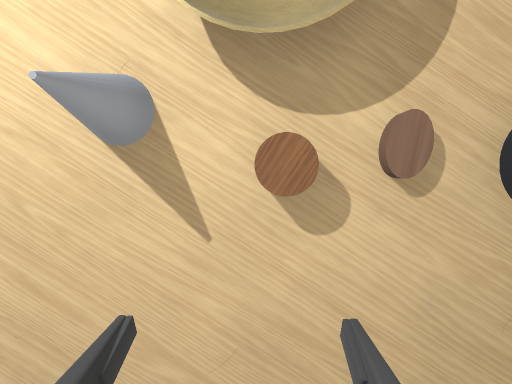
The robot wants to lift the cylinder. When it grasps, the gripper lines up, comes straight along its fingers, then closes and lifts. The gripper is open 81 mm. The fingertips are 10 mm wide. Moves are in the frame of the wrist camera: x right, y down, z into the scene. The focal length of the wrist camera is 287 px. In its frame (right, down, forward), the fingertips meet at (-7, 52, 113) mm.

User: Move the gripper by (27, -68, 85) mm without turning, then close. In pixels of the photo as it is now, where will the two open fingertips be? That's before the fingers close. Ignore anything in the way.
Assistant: (225, 169) and (343, 169)

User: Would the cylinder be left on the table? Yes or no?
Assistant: Yes

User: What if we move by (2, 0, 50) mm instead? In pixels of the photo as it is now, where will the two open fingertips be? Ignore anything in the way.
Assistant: (176, 283) and (318, 284)

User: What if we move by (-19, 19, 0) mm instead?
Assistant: (87, 370) and (292, 374)

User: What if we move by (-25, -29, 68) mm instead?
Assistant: (140, 227) and (268, 228)

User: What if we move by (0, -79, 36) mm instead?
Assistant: (164, 140) and (320, 140)
